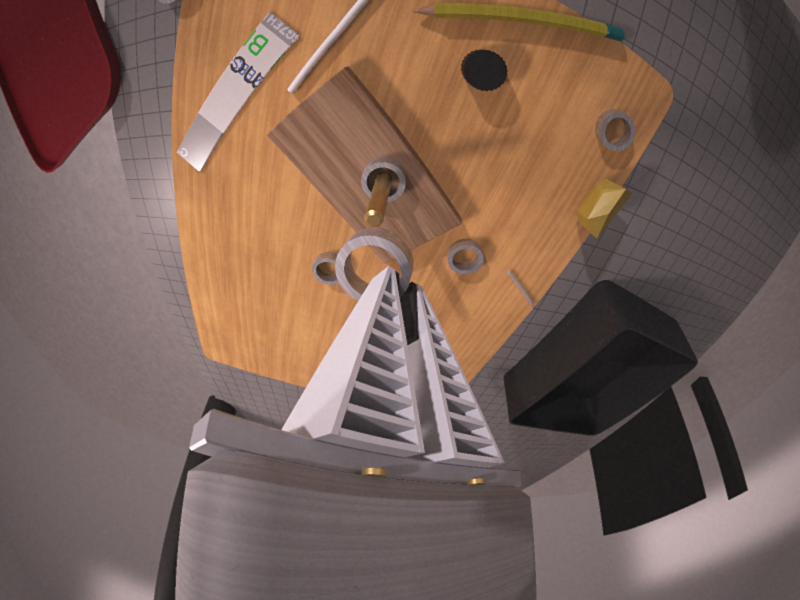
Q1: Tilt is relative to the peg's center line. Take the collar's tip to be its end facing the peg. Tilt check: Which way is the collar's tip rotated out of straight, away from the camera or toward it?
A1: The tip is rotated 11° away from the camera.

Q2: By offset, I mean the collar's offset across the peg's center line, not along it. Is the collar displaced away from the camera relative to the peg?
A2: No

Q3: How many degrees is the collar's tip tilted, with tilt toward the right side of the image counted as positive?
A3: 8°

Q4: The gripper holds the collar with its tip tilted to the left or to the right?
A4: The tip is tilted to the right.

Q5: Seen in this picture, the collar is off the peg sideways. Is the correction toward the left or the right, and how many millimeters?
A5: Toward the left, 5.1 mm

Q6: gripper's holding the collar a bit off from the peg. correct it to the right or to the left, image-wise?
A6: to the left
